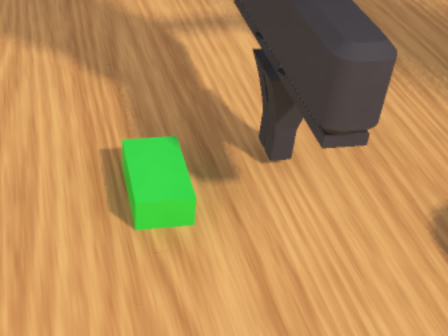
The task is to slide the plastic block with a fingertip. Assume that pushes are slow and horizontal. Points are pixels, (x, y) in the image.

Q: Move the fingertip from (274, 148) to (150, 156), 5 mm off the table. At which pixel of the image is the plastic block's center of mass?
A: (156, 180)

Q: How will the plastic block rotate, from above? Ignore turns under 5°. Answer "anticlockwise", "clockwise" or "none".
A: anticlockwise
